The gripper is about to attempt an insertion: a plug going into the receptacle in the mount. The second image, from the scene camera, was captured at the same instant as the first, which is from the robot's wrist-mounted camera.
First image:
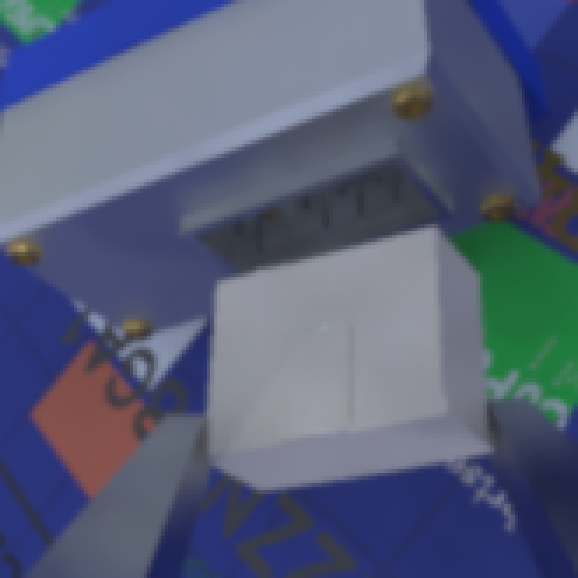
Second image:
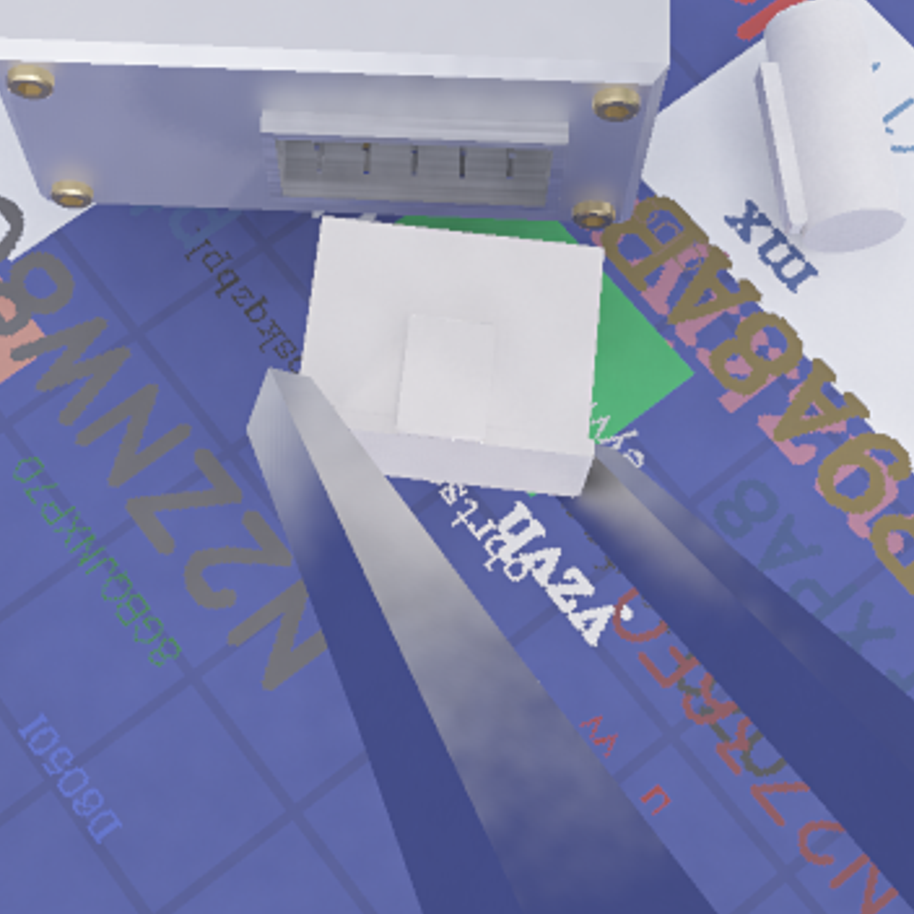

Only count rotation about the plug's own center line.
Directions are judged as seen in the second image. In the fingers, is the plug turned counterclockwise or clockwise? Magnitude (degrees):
27° counterclockwise

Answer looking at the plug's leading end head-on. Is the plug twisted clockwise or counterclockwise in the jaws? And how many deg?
27° clockwise

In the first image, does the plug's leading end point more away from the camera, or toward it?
Away

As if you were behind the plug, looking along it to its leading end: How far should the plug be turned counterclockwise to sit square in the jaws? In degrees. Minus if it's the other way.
-27
